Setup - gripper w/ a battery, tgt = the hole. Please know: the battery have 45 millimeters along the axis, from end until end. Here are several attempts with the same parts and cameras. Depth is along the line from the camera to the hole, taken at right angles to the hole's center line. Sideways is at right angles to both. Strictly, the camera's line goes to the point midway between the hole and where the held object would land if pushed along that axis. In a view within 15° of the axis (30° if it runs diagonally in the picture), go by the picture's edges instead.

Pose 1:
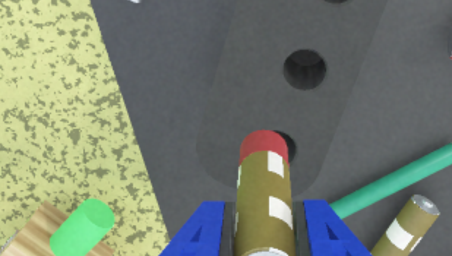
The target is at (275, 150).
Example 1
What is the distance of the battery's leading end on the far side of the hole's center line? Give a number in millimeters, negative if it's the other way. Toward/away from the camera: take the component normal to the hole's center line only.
-13
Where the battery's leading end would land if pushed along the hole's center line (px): (273, 103)

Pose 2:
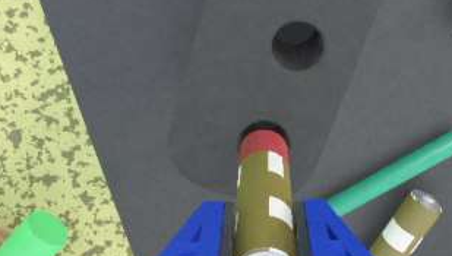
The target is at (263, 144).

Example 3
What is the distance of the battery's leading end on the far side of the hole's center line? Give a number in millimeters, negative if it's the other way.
0
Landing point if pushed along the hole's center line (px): (263, 144)

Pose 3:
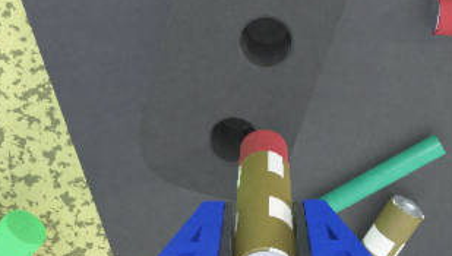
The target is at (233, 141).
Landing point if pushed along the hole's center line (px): (264, 145)

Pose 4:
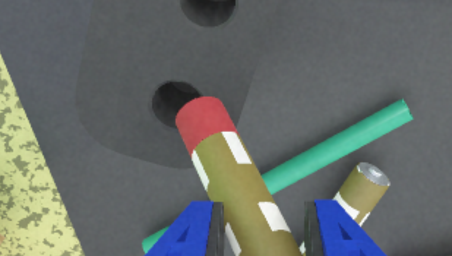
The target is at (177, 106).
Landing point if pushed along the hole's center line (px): (201, 108)
